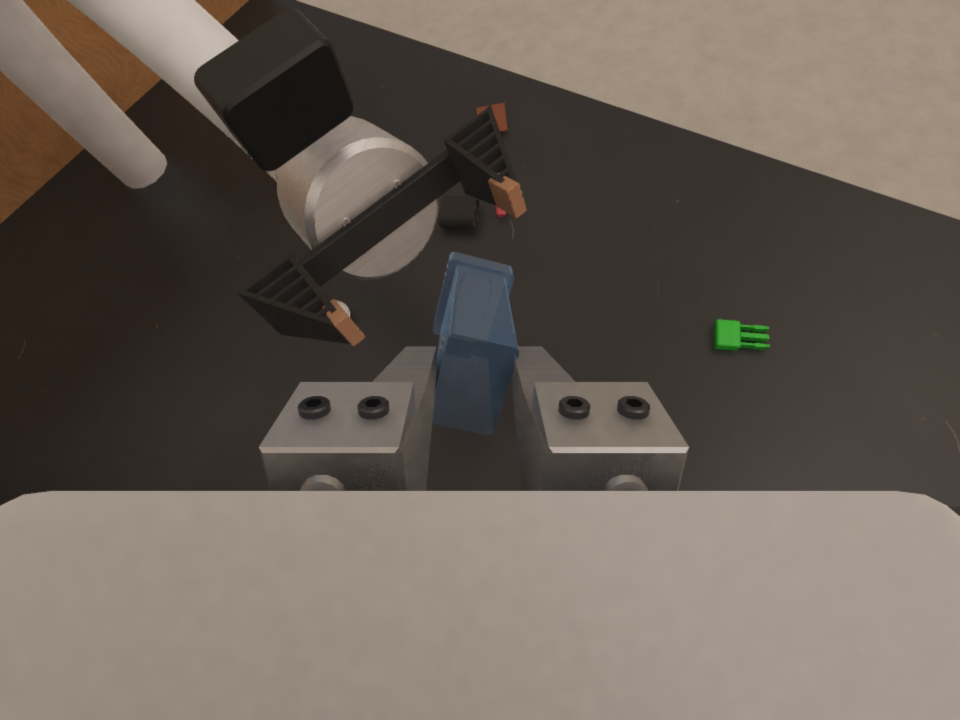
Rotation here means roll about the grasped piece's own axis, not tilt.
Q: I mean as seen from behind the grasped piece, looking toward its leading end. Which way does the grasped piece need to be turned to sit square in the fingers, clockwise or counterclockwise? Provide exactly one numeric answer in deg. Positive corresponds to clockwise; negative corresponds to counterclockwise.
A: -14
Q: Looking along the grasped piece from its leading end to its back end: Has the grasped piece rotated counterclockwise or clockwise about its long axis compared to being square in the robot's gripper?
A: counterclockwise
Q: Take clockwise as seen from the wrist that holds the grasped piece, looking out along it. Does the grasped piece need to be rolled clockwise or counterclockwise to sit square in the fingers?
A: counterclockwise
